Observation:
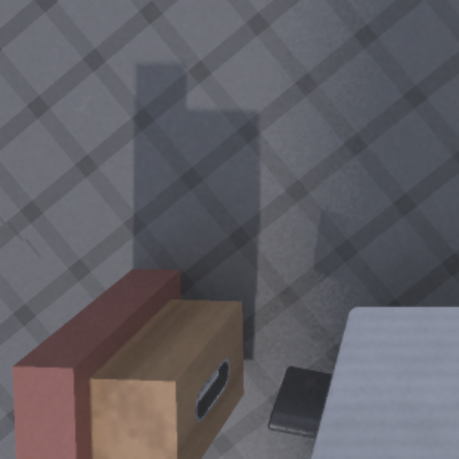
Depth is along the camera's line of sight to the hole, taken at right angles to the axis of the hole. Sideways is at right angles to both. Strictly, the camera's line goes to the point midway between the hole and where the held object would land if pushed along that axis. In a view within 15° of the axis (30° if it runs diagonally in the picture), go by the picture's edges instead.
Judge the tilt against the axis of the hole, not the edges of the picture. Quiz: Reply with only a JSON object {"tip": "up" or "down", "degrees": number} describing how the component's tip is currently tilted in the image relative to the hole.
{"tip": "up", "degrees": 8}
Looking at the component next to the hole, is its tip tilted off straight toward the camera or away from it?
Its tip is tilted off toward the camera.
